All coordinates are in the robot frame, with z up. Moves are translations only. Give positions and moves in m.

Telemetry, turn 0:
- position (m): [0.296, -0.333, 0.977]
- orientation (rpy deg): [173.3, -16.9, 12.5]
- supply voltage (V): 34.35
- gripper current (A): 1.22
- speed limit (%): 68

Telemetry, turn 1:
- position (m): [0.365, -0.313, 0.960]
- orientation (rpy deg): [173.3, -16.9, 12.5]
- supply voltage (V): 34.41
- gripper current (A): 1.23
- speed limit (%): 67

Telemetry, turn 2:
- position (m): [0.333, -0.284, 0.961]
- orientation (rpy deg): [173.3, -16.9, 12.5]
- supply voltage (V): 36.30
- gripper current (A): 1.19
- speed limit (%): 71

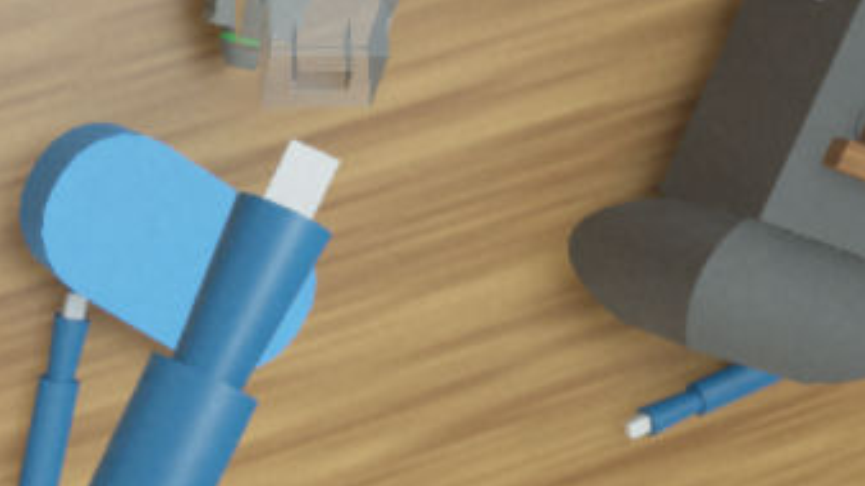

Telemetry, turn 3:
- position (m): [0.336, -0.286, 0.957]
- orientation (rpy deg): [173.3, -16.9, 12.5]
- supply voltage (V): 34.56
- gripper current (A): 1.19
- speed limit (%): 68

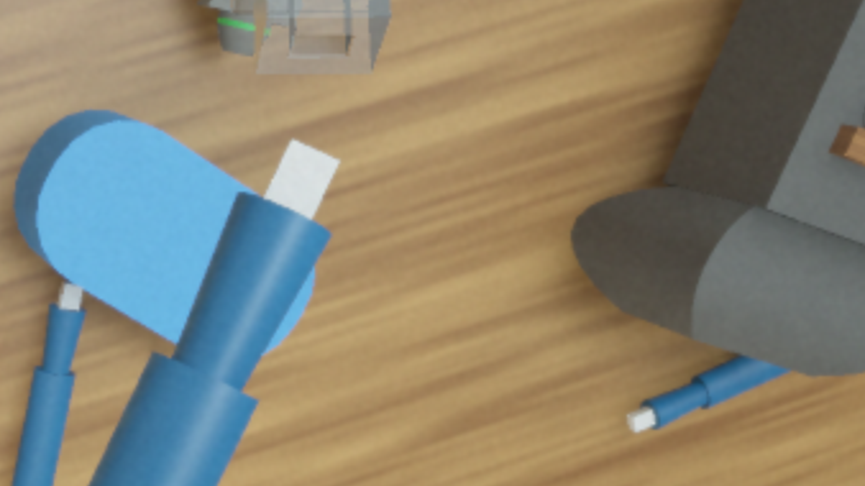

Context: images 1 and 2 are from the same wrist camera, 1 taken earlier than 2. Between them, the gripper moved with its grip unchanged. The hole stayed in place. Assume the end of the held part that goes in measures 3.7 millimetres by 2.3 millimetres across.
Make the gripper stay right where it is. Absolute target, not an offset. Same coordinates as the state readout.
[0.336, -0.286, 0.957]
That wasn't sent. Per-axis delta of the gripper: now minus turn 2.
[0.003, -0.002, -0.004]
